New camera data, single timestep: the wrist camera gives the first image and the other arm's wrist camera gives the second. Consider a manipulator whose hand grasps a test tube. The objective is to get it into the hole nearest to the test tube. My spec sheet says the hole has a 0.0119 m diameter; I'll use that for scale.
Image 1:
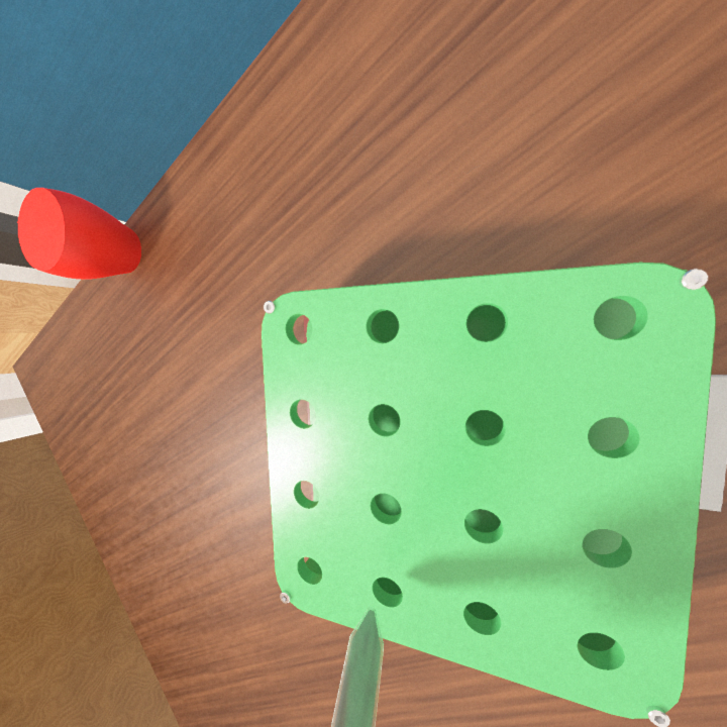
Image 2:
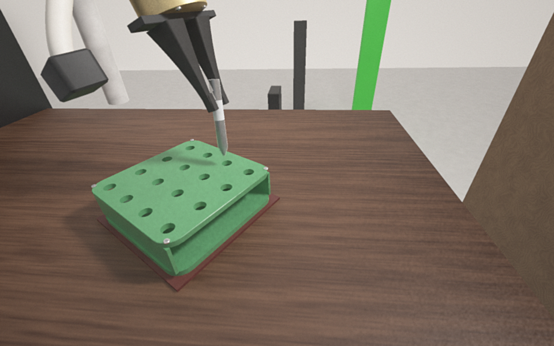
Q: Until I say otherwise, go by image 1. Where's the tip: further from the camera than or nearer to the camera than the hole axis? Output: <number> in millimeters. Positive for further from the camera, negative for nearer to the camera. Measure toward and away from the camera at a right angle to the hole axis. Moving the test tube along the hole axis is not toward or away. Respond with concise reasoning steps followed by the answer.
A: Image 1: tip at [371, 610], hole at [387, 592]
Image 2: tip at [224, 155], hole at [226, 163]
Let g be the gap along the axis, d the offset away from image 1's camera, and s the offset to the right in image 1
s ≈ -3.1 mm
In image 1 it looks 6.6 mm out along the axis: 0.72 g + 0.7 d + 0.01 s = 6.6
In image 2 it looks -1.6 mm across the axis (right is positive): 0.92 d - 0.39 s = -1.6
Solving: g = 12.2 mm, d = -3.1 mm
Answer: -3.1

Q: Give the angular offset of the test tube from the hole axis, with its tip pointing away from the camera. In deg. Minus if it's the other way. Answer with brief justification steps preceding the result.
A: Tip at [371, 610]
20 mm back along its center line: [359, 685]
If it were straight, that would be at [349, 674]
The difference has a component of 5.6 px further from the camera
At about 2.85 px/mm, that's 5.6 / 2.85 = 2.0 mm
Its rear end leans asin(2.0 / 20) = 6° that way, so its tip points nearer to the camera
Answer: -6

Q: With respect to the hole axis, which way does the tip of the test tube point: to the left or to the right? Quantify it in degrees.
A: left, 10°

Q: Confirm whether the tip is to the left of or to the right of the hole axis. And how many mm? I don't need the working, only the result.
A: left, 3.1 mm
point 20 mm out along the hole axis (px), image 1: [370, 645]
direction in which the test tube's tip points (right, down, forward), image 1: [0.19, -0.24, 0.95]
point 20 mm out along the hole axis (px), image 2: [224, 147]
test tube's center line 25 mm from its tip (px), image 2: [221, 133]
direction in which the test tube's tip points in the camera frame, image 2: [0.05, 0.93, 0.37]
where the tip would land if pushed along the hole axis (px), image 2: [225, 165]
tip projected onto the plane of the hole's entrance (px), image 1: [381, 581]
